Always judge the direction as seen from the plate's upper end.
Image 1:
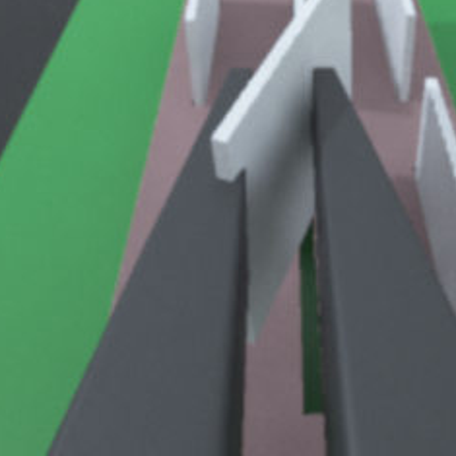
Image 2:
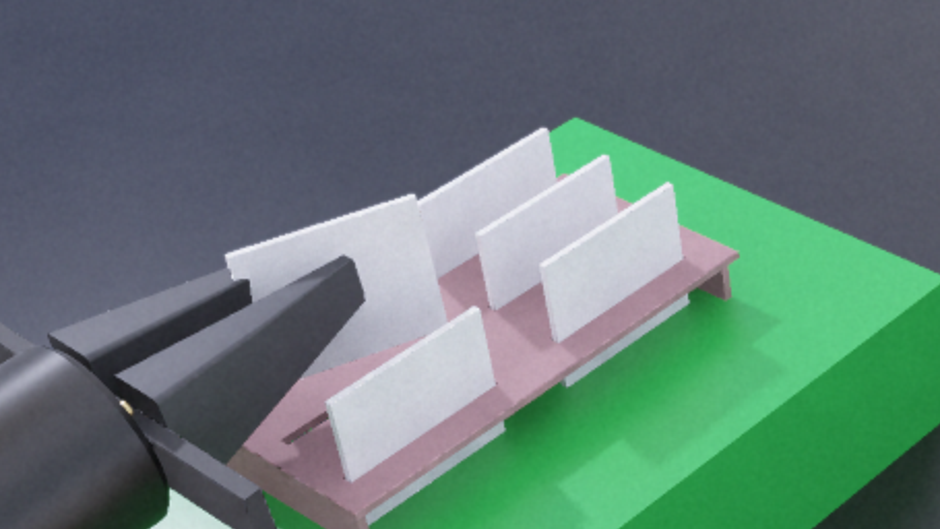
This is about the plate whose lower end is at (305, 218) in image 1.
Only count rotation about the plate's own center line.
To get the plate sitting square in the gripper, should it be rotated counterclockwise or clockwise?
counterclockwise
